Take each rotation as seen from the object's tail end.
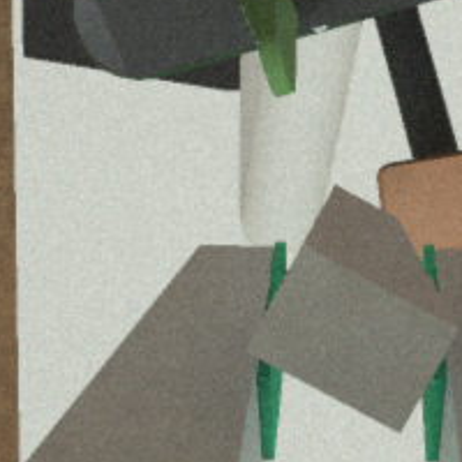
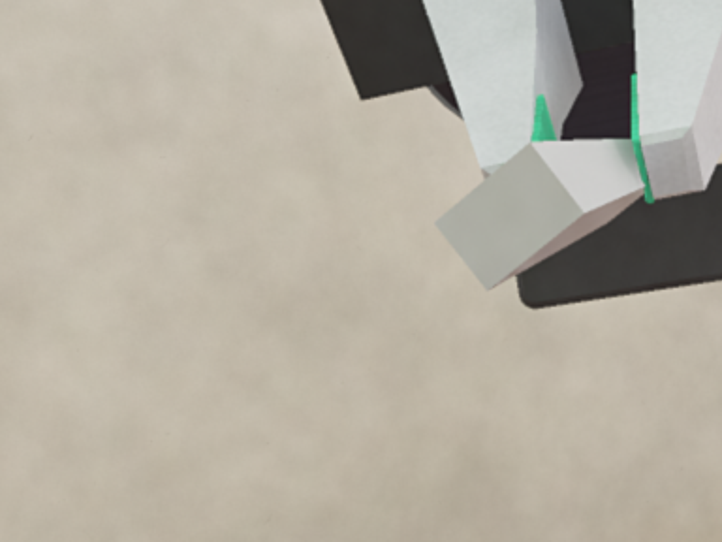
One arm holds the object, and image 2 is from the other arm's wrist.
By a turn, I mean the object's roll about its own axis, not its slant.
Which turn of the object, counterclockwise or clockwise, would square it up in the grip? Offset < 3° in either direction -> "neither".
counterclockwise

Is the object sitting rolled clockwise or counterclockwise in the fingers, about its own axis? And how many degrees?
clockwise, 28°
